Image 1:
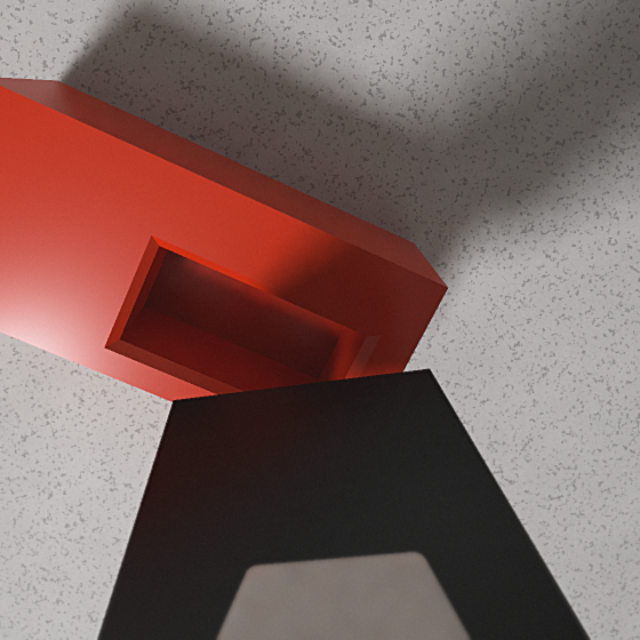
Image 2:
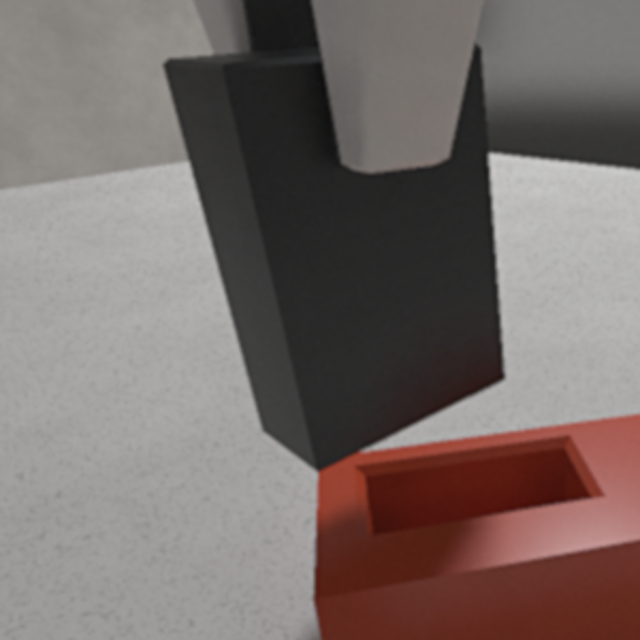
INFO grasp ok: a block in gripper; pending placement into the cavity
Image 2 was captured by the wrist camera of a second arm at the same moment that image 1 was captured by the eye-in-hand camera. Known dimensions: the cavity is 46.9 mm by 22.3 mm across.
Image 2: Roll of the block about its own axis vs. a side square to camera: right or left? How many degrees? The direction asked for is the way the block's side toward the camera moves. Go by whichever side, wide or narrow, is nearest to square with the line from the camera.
30 deg right
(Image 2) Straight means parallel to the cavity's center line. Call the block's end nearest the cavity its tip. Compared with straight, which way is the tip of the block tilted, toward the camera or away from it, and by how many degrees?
Away from the camera, 2°
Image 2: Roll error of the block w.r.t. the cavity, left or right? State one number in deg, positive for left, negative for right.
-31
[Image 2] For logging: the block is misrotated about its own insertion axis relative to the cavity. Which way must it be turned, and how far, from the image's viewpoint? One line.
clockwise 31 degrees
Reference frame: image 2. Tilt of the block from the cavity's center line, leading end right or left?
right
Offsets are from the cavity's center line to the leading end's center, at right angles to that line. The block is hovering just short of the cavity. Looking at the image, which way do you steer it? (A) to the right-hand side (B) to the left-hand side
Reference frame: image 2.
A
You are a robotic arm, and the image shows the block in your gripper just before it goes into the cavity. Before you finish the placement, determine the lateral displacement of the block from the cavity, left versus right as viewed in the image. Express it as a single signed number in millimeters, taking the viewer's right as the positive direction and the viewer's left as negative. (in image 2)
-16 mm
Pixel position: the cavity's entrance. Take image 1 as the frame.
(242, 341)
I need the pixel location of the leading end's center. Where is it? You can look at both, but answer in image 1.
(308, 434)
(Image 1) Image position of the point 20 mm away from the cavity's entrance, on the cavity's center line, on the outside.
(232, 388)
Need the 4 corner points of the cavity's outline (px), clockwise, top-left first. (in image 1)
(157, 248), (368, 339), (322, 428), (116, 343)
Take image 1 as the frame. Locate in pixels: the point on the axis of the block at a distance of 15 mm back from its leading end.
(314, 487)
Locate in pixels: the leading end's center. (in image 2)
(391, 406)
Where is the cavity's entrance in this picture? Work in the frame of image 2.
(475, 480)
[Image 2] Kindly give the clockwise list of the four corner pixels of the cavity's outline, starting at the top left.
(363, 469), (564, 440), (593, 492), (367, 530)
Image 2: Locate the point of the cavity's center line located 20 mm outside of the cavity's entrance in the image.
(471, 400)
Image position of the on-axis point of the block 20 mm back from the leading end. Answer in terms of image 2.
(376, 317)
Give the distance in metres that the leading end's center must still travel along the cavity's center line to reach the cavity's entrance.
0.019 m
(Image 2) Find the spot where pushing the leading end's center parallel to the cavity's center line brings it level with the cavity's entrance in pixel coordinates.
(400, 484)
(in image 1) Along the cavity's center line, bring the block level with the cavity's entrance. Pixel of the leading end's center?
(306, 383)
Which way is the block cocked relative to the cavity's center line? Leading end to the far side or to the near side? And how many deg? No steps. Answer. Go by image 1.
1 deg to the far side
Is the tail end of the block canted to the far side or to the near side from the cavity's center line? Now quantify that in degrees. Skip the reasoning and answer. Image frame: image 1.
1 deg to the near side
